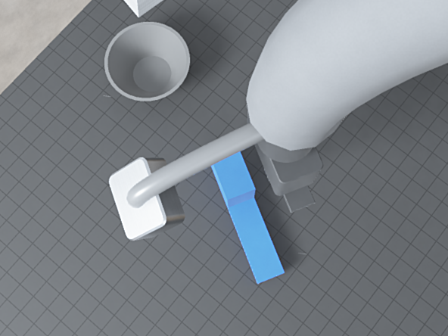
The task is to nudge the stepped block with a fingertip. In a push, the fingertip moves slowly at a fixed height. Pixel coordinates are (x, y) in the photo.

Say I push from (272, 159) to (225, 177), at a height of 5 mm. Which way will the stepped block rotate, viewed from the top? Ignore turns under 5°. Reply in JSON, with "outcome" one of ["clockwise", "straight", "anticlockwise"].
{"outcome": "anticlockwise"}
